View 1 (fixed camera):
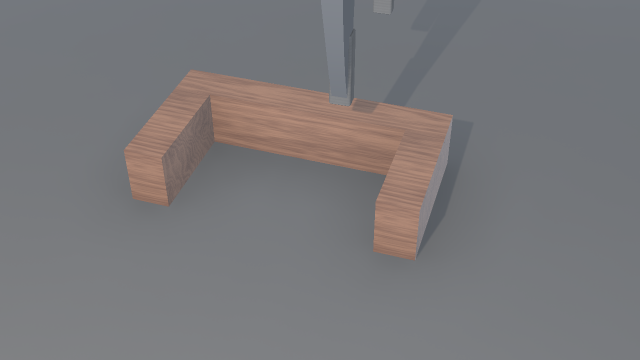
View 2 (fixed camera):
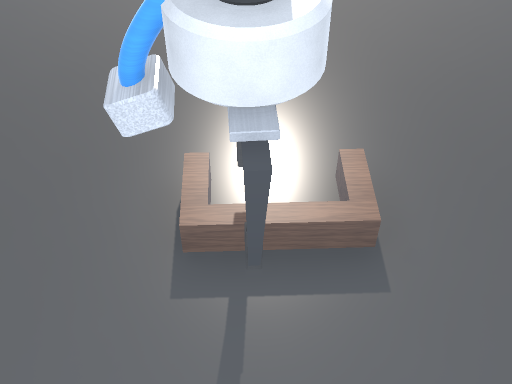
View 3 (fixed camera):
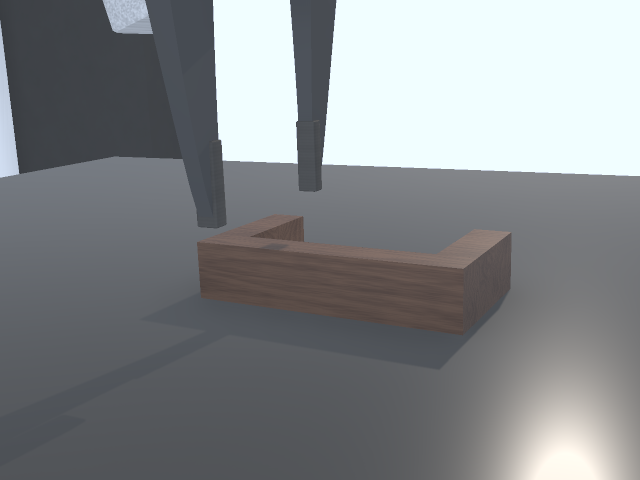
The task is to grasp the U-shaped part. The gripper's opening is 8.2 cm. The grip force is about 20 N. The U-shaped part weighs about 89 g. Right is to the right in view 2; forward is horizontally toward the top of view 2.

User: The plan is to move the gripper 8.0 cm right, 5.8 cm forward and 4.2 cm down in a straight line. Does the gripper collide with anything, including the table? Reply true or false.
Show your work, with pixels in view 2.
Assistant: Path of the gripper's tip: (248, 209) to (351, 190)
Height above the table: 5.3 cm to 1.1 cm
After 9.5 cm, a finger hits the U-shaped part at (360, 220).
Answer: true
